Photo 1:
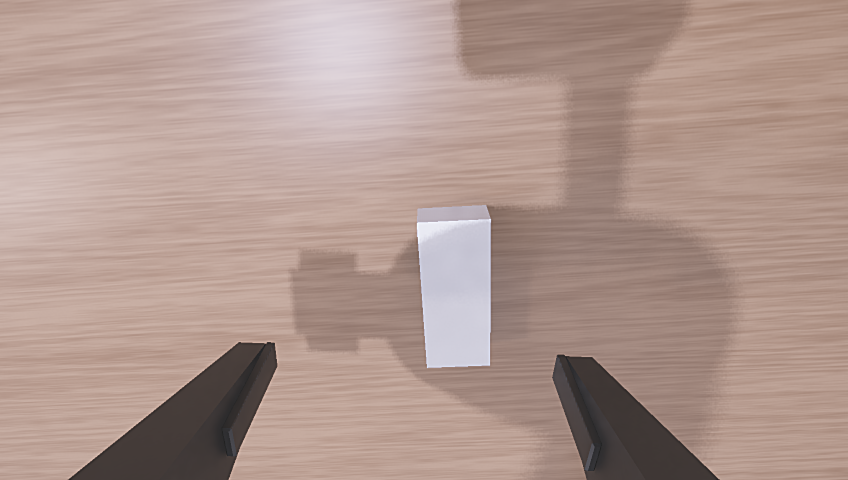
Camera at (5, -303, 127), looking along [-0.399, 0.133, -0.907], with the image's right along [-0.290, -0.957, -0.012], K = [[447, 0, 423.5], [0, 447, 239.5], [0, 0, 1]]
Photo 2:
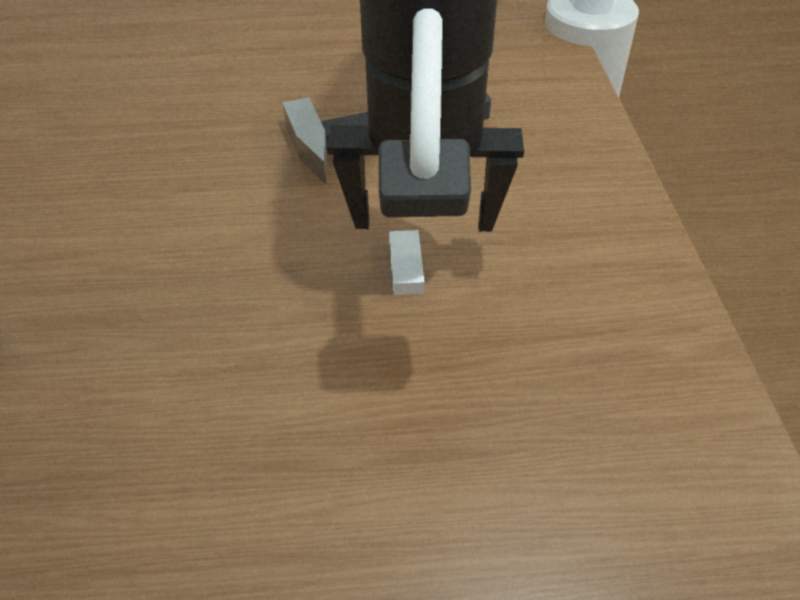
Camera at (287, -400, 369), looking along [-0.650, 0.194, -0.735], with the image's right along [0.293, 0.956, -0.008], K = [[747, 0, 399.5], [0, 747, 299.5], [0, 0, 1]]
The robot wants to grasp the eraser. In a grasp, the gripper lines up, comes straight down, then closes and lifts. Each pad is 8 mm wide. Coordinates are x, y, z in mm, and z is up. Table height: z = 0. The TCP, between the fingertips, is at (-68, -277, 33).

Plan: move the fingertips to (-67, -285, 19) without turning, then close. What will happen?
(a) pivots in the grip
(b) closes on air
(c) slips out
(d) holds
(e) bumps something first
b
